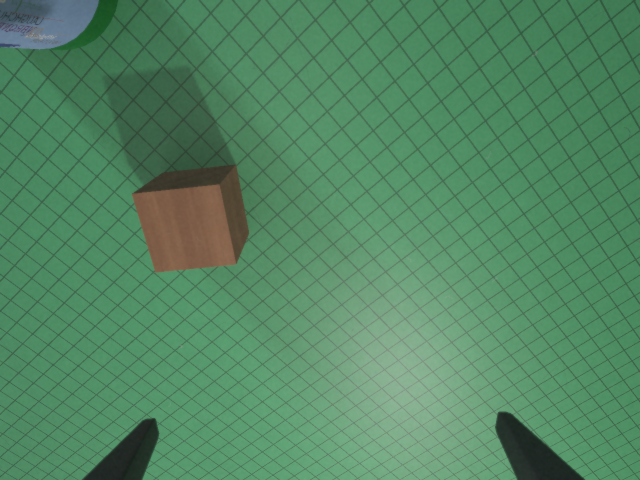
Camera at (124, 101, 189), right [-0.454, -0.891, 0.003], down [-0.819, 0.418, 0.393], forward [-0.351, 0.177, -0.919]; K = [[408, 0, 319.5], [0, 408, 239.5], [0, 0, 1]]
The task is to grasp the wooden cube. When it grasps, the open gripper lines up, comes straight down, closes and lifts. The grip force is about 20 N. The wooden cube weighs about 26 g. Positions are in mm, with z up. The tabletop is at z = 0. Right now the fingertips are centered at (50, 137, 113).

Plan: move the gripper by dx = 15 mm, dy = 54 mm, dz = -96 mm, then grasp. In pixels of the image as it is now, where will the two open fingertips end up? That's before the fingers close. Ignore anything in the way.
(118, 279) and (296, 275)

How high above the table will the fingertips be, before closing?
17 mm

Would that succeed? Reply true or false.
false
